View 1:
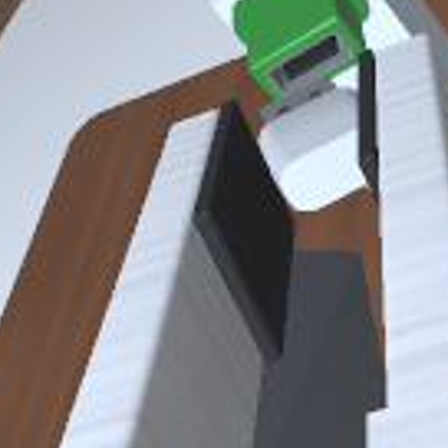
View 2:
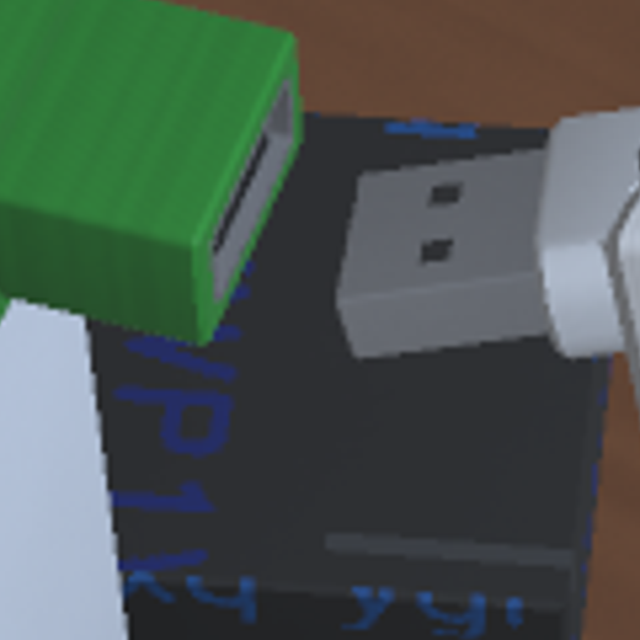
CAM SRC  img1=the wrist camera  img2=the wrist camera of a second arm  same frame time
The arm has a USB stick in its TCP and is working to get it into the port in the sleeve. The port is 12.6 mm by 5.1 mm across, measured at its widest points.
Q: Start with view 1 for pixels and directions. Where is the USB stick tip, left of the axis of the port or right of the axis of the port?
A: left
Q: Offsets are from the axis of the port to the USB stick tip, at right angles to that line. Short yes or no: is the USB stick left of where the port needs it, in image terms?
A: Yes
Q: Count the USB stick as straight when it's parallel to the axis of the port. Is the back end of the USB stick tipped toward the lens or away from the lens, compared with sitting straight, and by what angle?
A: Toward the lens, 20°
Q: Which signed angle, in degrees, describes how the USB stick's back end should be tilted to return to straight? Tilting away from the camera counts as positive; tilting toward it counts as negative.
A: +20°
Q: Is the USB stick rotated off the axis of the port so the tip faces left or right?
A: left
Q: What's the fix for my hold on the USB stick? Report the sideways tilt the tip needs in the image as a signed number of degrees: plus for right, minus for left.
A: 8°
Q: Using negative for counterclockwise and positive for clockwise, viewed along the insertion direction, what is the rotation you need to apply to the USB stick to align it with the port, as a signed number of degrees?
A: -11°
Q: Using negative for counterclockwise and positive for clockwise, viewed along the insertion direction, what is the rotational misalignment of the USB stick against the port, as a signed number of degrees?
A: +11°
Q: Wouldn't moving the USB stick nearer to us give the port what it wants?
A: Yes
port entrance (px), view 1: (309, 64)
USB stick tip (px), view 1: (299, 104)
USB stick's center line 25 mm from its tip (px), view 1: (331, 157)
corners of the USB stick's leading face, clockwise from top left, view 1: (258, 109), (327, 74), (339, 98), (270, 133)
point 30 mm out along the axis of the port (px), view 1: (331, 189)
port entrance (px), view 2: (252, 189)
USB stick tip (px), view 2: (355, 266)
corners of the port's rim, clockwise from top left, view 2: (286, 82), (290, 140), (218, 298), (213, 241)
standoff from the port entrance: 7.4 mm
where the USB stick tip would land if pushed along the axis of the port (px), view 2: (234, 236)
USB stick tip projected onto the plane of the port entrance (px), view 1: (295, 76)
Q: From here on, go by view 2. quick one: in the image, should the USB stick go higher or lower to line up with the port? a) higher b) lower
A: a
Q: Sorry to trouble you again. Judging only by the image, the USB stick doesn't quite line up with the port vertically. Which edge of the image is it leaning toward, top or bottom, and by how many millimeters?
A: Bottom, 2.9 mm
